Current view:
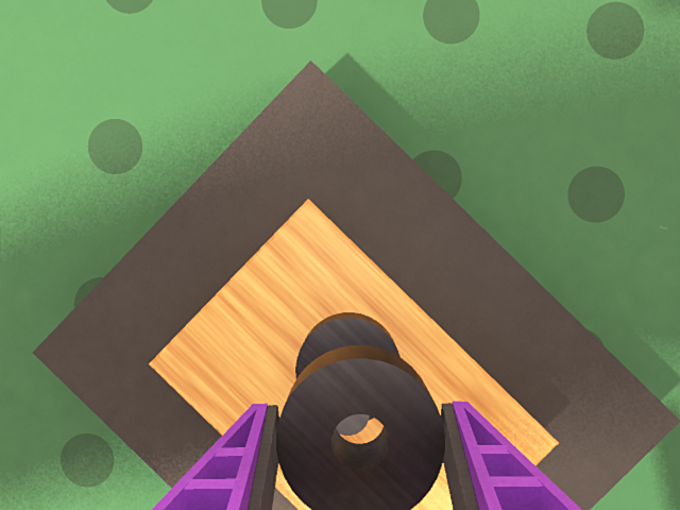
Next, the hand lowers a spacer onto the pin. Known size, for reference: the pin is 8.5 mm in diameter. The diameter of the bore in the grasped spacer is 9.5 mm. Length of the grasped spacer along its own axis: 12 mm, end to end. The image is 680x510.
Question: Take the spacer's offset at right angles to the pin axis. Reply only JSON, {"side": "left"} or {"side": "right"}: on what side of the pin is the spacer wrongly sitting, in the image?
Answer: {"side": "right"}
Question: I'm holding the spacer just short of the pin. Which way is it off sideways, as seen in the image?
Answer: Right.
